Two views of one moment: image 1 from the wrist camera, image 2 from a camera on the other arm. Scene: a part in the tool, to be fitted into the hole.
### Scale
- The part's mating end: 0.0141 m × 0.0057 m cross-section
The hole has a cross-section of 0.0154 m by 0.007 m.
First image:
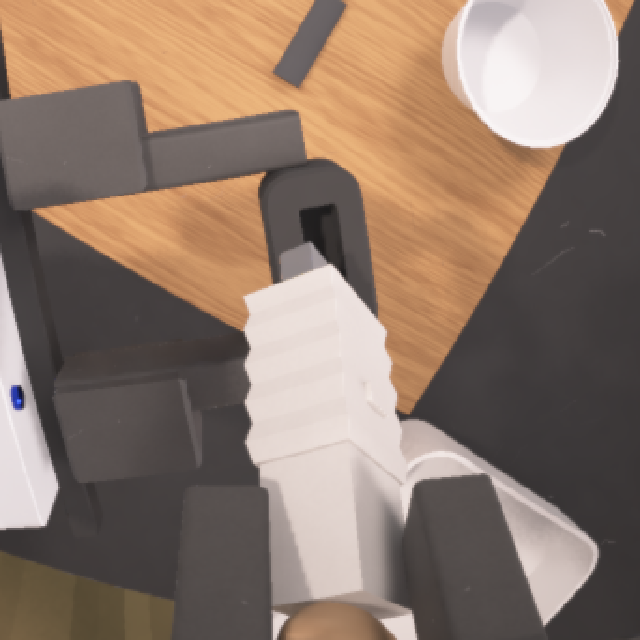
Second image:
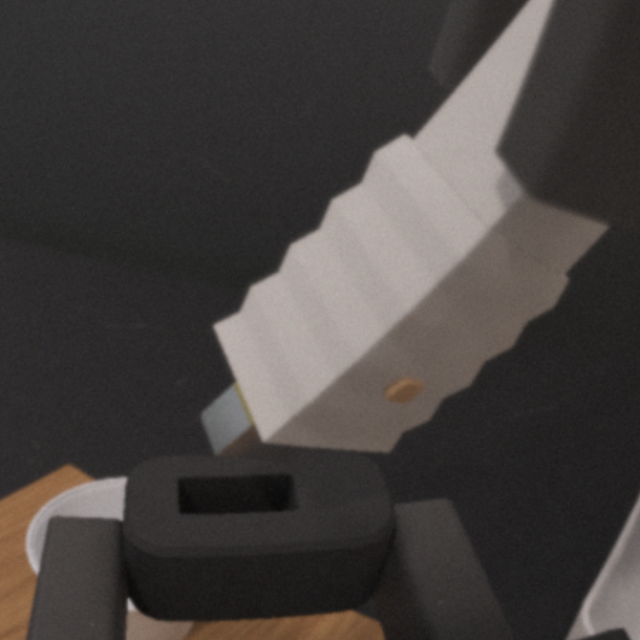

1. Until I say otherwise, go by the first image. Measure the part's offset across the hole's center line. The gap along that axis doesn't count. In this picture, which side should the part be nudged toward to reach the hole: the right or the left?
It should be nudged toward the right.
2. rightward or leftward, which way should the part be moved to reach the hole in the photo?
rightward
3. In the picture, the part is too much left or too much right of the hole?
Too much left
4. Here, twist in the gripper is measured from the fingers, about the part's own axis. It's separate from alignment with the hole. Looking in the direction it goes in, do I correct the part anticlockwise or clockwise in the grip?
clockwise
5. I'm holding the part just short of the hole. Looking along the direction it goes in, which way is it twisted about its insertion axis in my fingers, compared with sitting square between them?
Counterclockwise
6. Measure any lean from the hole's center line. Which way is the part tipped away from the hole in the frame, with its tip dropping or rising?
rising
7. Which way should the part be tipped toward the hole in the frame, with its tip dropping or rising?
dropping
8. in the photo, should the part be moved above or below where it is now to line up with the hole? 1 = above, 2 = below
1
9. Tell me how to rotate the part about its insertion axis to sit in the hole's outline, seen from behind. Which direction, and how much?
Clockwise, 22 degrees
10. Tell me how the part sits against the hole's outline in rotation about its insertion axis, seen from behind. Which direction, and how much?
Counterclockwise, 22 degrees
